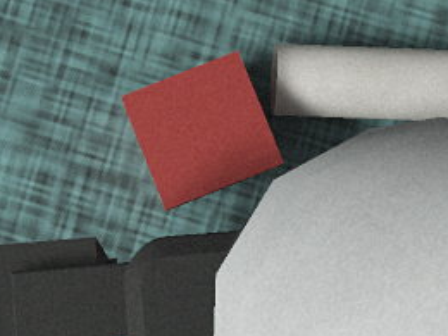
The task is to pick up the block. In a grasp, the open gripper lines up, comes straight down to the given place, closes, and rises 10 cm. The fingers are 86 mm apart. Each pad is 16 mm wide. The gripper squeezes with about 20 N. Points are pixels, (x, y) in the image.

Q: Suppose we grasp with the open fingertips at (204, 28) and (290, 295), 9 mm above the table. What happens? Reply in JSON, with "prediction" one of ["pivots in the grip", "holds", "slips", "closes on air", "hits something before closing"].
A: {"prediction": "holds"}
